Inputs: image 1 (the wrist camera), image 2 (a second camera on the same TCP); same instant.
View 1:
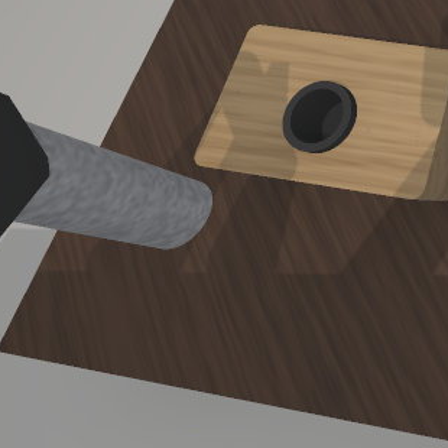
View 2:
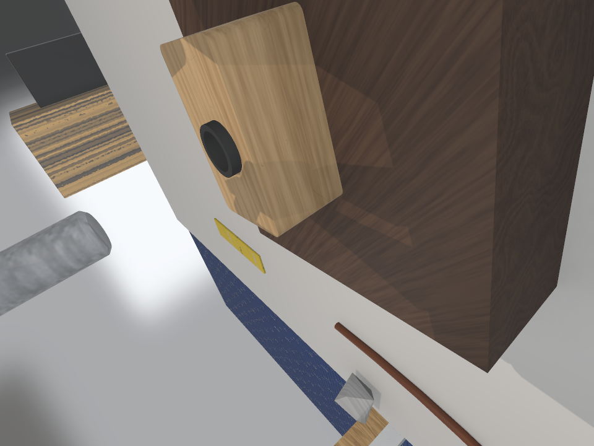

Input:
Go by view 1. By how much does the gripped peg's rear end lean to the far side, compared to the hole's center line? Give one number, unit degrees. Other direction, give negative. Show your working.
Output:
If it were straight, the gripped peg would be seen about 35° from end-on
It's seen about 39° from end-on
Its rear end leans 39 - 35 = 4° to the far side, so its tip points to the near side
Answer: +4
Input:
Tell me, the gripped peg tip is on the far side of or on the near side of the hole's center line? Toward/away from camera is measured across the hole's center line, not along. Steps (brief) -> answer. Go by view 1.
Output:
View 1: tip at [184, 214], hole at [317, 115]
View 2: tip at [98, 230], hole at [215, 152]
Let g be the gap along the axis, d the offset away from view 1's camera, and s the offset downward in view 1
s ≈ 21.5 mm
In view 1 it looks 12.3 mm out along the axis: 0.48 g + 0.87 d - 0.12 s = 12.3
In view 2 it looks 28.2 mm out along the axis: 0.95 g + 0.1 d - 0.3 s = 28.2
Solving: g = 36.8 mm, d = -3.2 mm
Answer: Near side
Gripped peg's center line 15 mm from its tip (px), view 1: [116, 196]
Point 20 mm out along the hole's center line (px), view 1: [272, 101]
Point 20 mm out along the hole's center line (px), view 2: [153, 183]
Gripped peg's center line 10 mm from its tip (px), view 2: [50, 257]
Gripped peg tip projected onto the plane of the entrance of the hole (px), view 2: [247, 153]
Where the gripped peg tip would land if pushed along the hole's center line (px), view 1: [295, 213]
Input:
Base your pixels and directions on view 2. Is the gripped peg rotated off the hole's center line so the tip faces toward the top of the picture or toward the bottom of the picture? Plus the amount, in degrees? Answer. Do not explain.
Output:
Up, 1 deg
